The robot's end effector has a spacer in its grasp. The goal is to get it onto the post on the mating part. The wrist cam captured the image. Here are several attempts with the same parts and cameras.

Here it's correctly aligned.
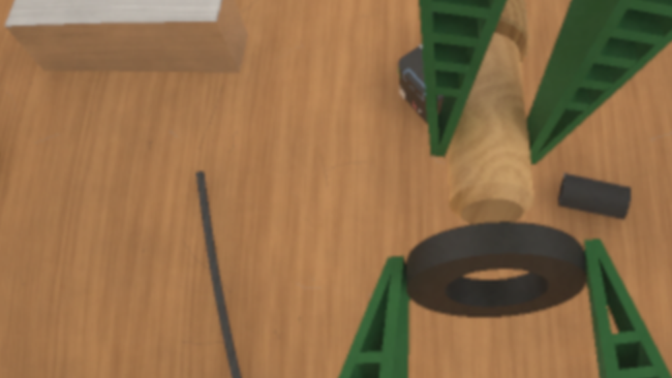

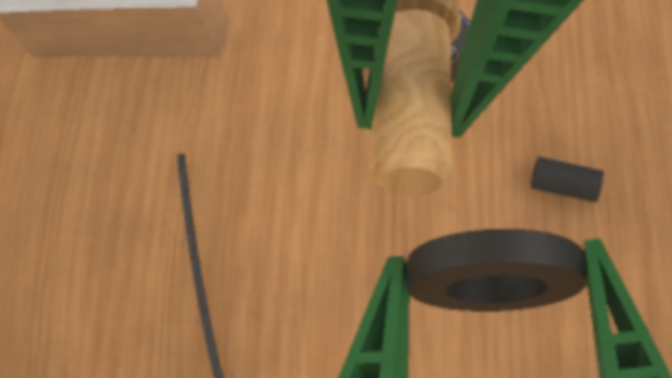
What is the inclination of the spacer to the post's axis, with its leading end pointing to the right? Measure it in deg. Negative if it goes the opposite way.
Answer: 1
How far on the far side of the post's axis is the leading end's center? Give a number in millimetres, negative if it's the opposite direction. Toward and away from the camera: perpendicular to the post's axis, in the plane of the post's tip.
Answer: -1.8
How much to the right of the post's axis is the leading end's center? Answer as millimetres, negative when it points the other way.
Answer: 14.7
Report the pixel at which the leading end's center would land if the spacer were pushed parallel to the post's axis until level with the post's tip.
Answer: [490, 175]

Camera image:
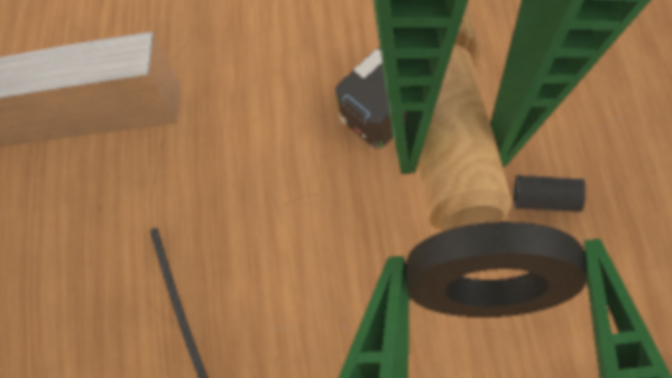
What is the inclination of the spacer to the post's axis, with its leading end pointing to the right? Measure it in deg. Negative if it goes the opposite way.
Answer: 10
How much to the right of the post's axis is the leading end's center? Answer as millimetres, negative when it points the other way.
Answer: 2.1
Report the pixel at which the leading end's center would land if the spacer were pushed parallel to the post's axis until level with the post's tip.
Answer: [484, 218]
